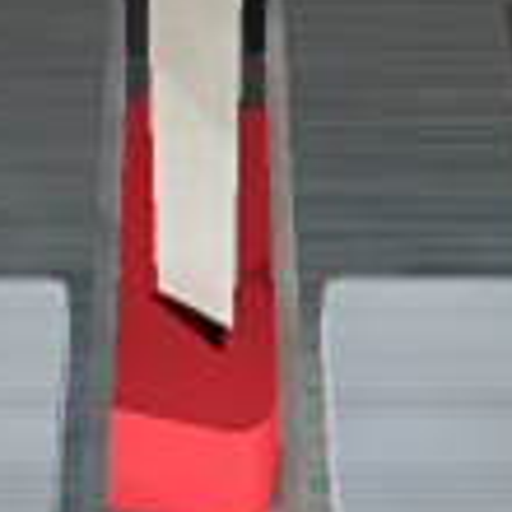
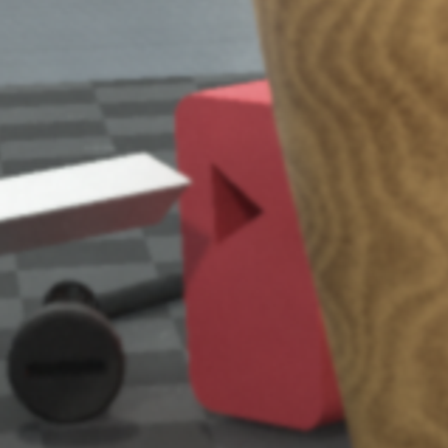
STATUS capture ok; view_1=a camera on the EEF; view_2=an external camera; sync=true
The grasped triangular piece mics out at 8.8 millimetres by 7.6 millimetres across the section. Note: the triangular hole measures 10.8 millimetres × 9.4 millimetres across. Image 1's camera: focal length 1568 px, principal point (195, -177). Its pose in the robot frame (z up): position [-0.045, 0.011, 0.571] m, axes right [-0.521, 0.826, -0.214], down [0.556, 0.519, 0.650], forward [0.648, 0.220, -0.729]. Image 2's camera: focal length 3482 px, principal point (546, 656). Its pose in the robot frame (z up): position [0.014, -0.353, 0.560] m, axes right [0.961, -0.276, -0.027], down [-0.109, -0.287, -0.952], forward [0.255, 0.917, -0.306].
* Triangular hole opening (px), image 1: (203, 304)
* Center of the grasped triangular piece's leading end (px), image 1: (207, 289)
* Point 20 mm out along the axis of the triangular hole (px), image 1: (203, 195)
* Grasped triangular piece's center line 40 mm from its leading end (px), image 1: (208, 34)
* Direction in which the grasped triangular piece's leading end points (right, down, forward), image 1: [0.00, 0.74, 0.67]
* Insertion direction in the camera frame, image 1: [0.00, 0.75, 0.66]
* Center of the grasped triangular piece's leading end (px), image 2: (164, 186)
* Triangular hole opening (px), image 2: (230, 206)
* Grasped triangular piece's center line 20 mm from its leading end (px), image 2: (40, 210)
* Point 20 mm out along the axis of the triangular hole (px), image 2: (110, 232)
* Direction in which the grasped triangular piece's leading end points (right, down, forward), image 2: [0.66, -0.24, 0.71]
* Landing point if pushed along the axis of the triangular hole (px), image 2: (221, 174)
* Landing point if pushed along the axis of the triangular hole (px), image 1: (206, 338)
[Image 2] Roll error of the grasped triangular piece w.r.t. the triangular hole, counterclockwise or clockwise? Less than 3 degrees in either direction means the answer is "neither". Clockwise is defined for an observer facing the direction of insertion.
Counterclockwise
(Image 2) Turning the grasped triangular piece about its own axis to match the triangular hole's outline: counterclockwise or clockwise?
Clockwise
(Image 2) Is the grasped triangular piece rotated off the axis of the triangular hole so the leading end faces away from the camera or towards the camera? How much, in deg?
0 degrees
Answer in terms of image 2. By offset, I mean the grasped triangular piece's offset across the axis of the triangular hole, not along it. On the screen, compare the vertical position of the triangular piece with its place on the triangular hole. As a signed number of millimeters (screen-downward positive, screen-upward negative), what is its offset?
-4.1 mm
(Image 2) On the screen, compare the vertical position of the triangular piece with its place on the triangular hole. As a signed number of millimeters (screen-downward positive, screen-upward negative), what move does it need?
+4.1 mm
